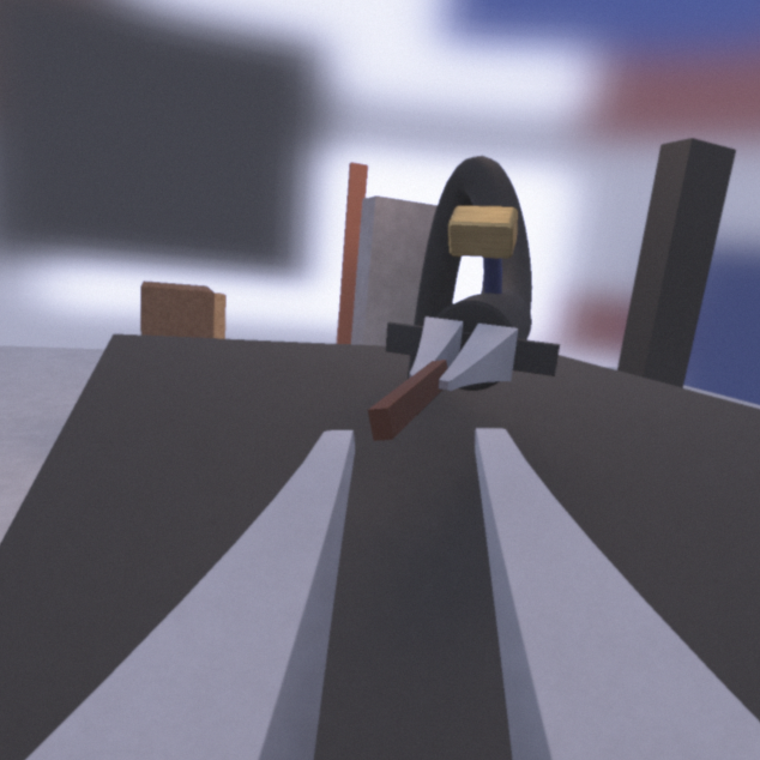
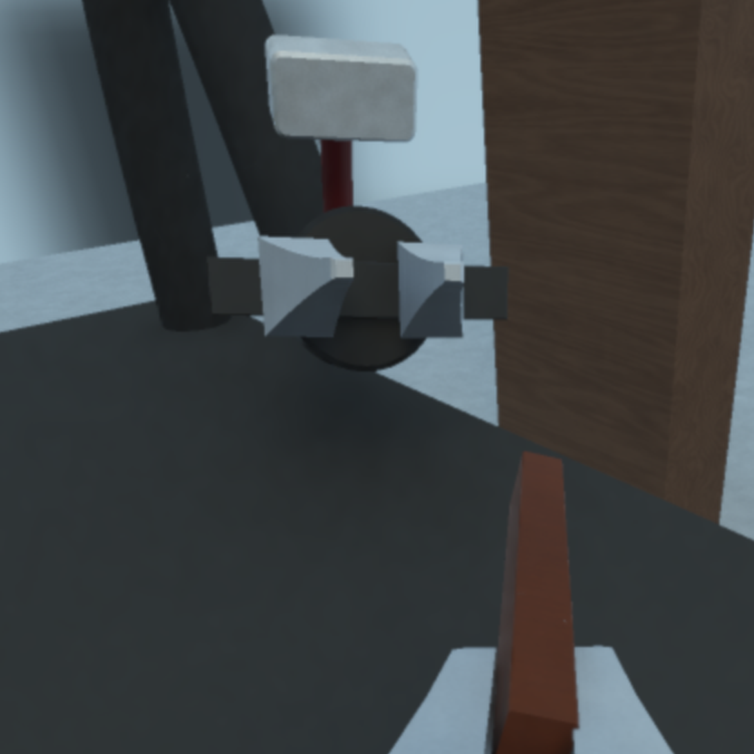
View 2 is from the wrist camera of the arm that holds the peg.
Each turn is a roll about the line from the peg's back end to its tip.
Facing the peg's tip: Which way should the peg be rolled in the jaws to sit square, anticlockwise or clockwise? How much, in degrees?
15° clockwise

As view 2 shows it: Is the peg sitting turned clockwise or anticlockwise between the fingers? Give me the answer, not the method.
clockwise
